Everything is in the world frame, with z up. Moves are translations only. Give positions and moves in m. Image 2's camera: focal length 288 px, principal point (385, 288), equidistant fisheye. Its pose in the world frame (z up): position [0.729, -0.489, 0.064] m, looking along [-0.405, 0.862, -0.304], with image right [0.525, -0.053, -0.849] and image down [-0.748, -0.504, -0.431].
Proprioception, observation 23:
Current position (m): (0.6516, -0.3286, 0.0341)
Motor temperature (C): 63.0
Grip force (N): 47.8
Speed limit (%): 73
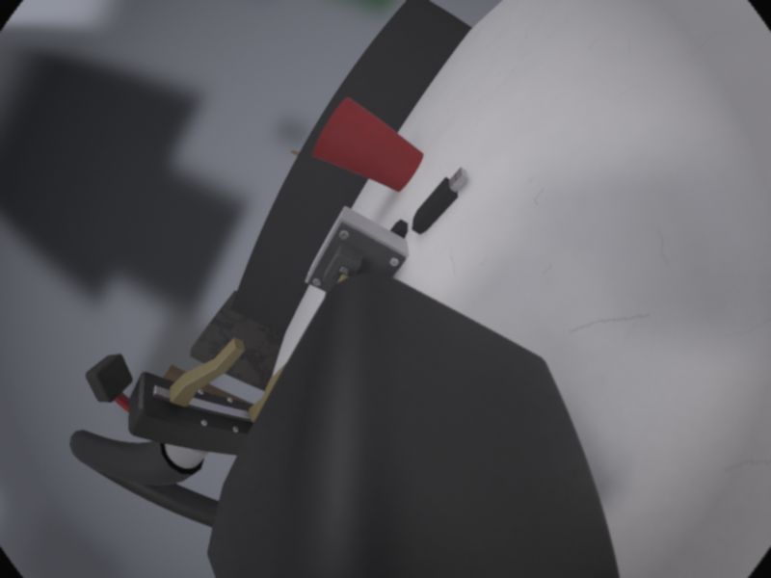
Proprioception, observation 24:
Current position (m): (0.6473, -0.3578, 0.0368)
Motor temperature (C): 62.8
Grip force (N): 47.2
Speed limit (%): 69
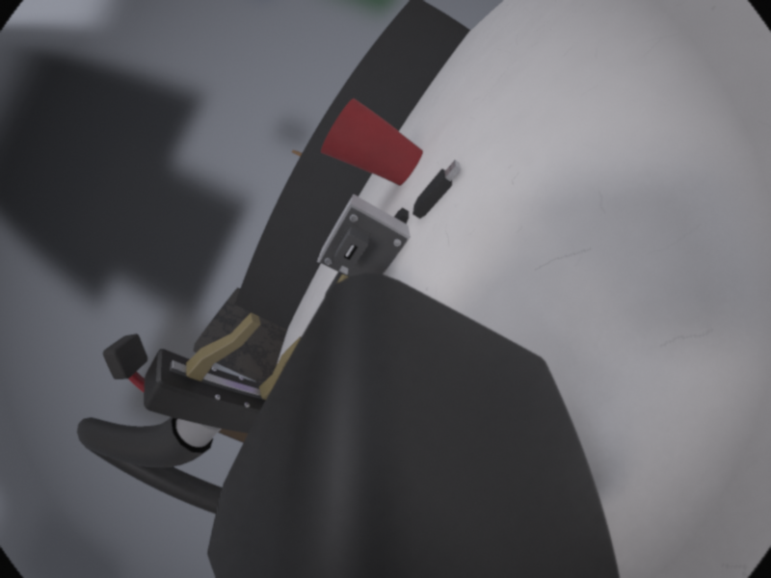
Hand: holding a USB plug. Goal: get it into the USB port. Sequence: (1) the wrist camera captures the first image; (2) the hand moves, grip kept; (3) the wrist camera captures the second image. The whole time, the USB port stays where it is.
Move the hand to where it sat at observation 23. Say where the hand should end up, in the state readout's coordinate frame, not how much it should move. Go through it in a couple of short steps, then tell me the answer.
Now at (0.6473, -0.3578, 0.0368)
Move by (0.0043, 0.0292, -0.0027)
x: 0.6473 + 0.0043 = 0.6516
y: -0.3578 + 0.0292 = -0.3286
z: 0.0368 - 0.0027 = 0.0341
Final answer: (0.6516, -0.3286, 0.0341)
